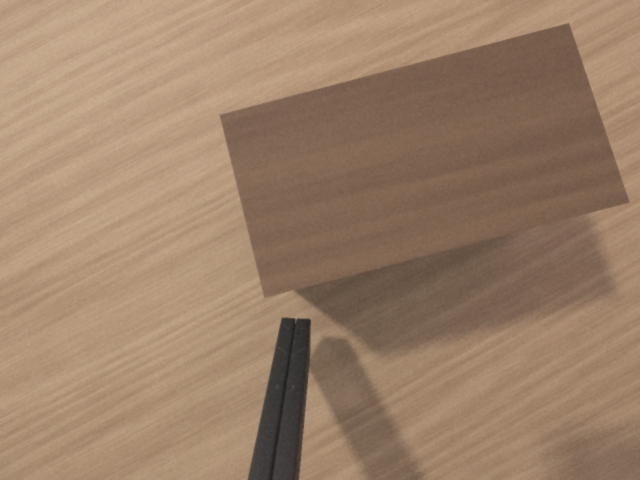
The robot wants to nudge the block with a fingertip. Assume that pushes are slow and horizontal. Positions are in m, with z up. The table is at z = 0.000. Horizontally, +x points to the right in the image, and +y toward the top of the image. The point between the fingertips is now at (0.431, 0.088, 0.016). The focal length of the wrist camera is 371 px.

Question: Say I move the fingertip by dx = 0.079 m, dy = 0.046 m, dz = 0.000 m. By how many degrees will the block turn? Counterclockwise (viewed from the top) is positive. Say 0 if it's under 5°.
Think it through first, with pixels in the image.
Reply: The push goes from (296, 336) to (527, 201).
In the image, it goes mostly right.
The center of mass is at (398, 183). Projected to the push's height, it's at (392, 191).
The push's line passes below the center of mass.
Pushing right, below the center of mass, turns it counterclockwise.
Answer: 11

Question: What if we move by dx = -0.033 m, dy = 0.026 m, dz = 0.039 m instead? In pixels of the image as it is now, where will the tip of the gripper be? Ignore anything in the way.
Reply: (144, 255)
